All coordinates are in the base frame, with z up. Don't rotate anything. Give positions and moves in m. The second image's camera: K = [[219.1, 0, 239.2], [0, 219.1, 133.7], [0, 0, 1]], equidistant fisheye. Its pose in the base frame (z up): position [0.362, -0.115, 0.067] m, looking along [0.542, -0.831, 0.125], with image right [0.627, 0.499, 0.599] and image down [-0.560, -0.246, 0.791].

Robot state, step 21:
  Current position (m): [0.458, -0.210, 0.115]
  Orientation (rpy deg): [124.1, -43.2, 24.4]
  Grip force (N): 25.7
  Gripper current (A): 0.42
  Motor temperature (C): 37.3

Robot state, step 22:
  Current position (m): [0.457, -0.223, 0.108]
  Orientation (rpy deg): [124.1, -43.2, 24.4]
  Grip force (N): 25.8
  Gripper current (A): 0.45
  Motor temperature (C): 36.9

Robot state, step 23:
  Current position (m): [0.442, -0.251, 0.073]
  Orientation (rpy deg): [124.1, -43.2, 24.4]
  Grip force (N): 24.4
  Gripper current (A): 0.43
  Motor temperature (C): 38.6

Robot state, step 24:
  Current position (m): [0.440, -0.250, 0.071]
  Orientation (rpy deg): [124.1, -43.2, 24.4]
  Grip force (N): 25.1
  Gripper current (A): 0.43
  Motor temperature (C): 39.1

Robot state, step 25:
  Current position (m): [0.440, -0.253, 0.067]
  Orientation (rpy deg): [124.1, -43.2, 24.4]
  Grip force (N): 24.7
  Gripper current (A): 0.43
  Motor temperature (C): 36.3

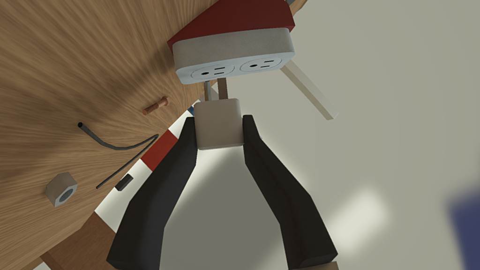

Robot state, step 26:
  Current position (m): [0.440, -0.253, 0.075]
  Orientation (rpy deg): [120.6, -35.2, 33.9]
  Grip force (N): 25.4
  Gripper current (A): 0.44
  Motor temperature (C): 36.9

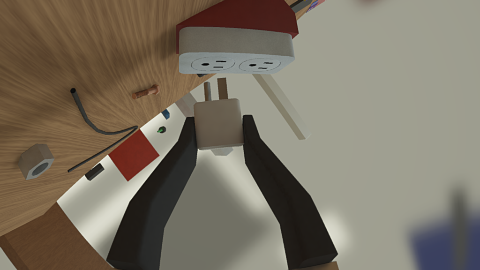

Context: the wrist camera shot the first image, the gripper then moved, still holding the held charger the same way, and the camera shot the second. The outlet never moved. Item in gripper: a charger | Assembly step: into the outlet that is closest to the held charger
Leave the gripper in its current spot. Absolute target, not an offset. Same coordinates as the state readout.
[0.440, -0.253, 0.075]
